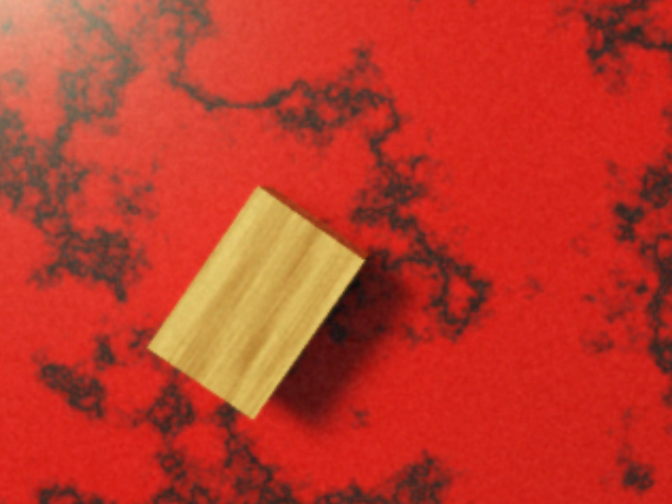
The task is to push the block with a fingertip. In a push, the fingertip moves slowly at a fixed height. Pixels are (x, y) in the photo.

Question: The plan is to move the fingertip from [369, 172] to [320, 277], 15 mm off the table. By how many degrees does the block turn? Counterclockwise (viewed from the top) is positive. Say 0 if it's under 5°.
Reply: -17
